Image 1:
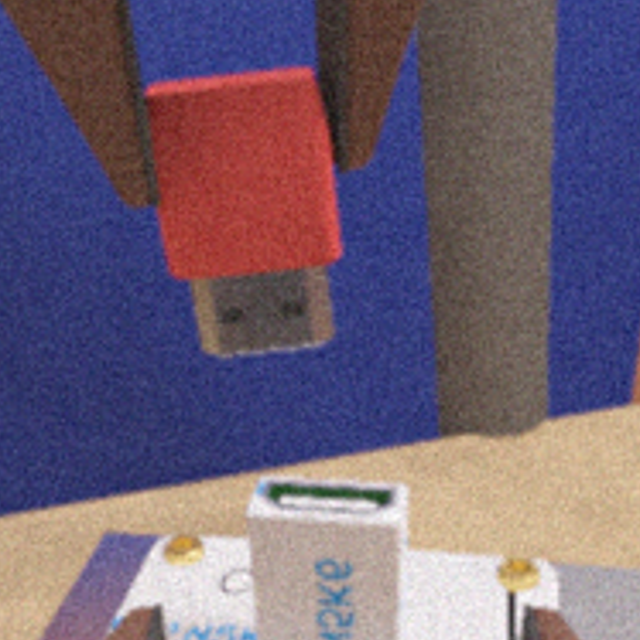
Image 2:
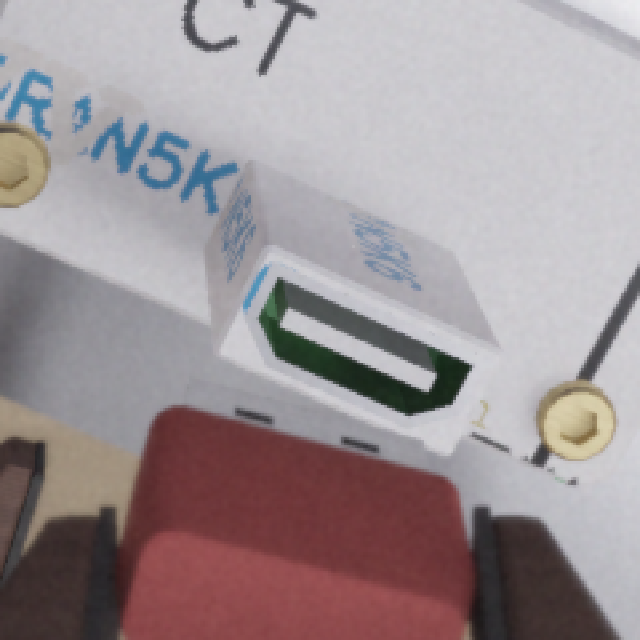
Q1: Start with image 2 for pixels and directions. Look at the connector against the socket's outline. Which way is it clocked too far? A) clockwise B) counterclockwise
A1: B

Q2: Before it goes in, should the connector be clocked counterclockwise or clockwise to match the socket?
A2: clockwise

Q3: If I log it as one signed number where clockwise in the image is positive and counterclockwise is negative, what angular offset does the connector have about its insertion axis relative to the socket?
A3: -10°

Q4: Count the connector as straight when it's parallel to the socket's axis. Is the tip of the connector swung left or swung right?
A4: It's swung right.

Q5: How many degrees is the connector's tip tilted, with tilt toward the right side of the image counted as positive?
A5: 4°

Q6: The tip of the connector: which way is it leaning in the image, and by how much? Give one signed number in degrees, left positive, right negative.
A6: -4°

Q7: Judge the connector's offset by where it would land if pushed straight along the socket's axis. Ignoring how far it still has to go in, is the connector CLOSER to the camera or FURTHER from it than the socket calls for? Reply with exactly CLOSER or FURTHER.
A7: CLOSER

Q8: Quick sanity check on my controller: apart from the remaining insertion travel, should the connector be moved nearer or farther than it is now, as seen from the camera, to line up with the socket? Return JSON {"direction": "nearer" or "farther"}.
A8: {"direction": "farther"}

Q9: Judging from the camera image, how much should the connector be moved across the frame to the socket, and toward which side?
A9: 5.1 mm toward the right

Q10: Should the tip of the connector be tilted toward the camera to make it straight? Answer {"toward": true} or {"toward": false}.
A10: {"toward": true}

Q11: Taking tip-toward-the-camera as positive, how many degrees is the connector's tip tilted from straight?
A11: -3 degrees

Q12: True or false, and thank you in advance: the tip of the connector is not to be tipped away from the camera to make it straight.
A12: True
